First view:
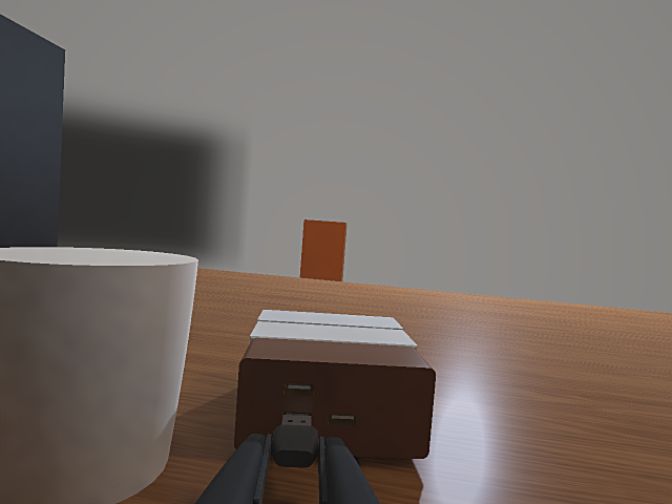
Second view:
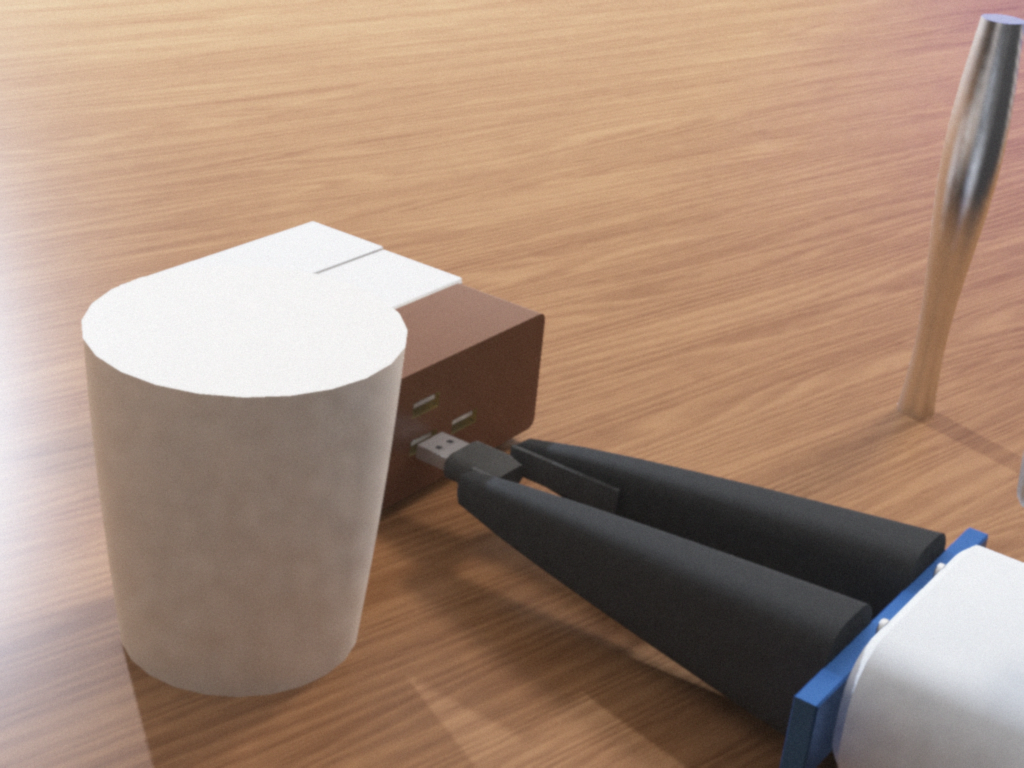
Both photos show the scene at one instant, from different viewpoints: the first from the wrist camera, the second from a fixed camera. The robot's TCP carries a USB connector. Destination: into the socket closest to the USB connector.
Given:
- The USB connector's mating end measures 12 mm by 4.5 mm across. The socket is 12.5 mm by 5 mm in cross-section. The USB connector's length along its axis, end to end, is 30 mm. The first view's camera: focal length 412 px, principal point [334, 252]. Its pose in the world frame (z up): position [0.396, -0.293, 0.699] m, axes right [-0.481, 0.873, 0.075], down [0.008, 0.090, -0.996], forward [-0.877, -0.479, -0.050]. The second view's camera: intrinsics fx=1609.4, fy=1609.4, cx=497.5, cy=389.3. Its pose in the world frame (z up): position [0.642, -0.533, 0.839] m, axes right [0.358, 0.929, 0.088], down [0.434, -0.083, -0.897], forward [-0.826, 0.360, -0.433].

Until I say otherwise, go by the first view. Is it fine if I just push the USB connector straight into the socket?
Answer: Yes. It's lined up and straight, so guide it straight in.
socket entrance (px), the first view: [297, 418]
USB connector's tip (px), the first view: [296, 420]
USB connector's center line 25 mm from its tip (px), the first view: [294, 451]
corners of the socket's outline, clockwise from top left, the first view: [282, 411], [311, 413], [311, 424], [282, 423]
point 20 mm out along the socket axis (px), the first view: [295, 442]
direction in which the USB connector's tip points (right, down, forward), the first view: [-0.06, -0.06, 1.00]
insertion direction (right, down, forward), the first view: [-0.06, -0.05, 1.00]
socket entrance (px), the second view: [423, 442]
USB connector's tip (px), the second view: [428, 444]
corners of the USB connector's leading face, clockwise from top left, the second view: [416, 444], [442, 431], [440, 444], [415, 458]
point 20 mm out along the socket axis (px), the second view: [477, 466]
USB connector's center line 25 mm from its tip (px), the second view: [496, 474]
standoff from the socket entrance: 2 mm
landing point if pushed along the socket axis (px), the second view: [423, 442]
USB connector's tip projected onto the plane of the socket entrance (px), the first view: [297, 417]
